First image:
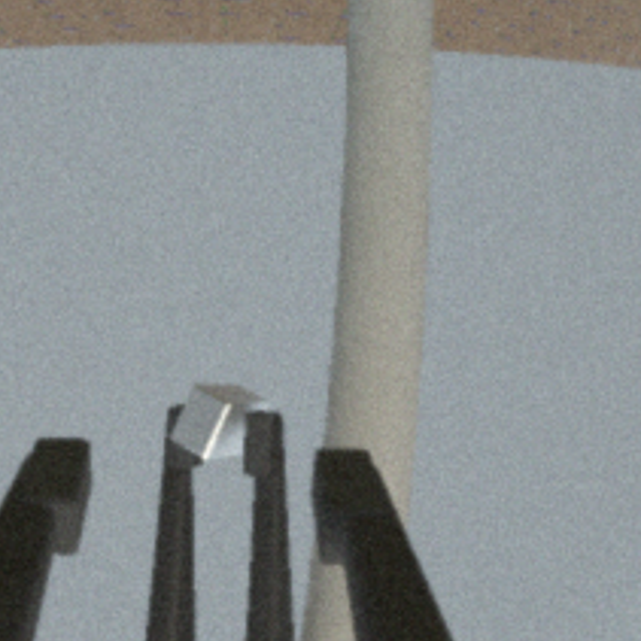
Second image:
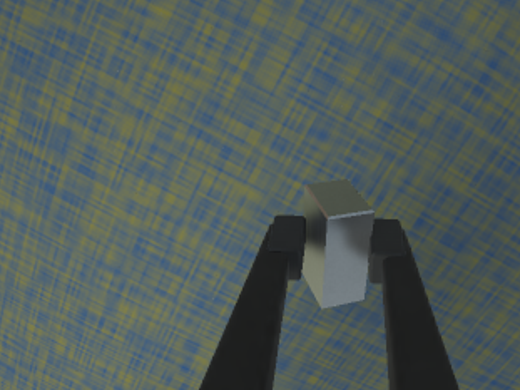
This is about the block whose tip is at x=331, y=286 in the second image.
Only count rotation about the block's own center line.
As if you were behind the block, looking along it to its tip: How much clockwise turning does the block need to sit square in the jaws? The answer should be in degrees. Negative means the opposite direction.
22.7

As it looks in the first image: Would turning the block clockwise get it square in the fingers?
No

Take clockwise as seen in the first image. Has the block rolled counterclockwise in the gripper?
No

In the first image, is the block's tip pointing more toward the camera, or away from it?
Toward
